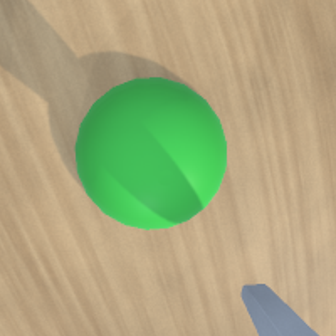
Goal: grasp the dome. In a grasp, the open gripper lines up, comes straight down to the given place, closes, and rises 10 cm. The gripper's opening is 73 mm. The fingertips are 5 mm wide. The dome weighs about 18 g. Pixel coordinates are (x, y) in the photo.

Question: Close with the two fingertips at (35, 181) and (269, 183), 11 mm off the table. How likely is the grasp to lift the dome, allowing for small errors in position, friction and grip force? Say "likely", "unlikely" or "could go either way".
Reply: could go either way
